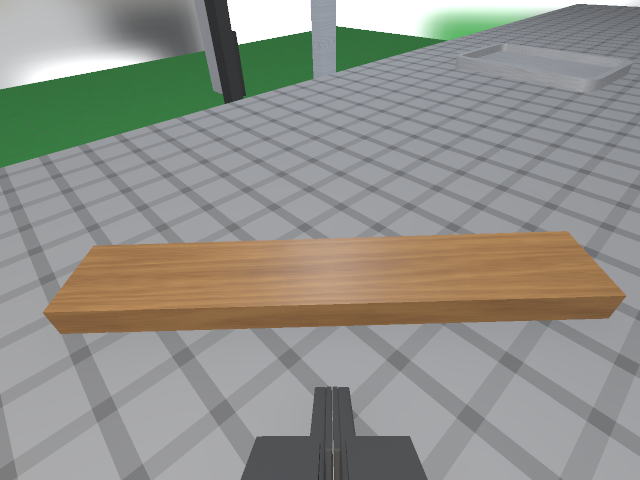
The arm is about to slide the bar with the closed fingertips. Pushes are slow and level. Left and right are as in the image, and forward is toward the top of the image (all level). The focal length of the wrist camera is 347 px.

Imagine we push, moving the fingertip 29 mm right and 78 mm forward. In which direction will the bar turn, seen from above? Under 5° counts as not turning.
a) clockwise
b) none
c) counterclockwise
c

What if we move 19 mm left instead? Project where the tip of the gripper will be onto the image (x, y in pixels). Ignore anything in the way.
(268, 407)

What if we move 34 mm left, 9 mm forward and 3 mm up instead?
(225, 374)
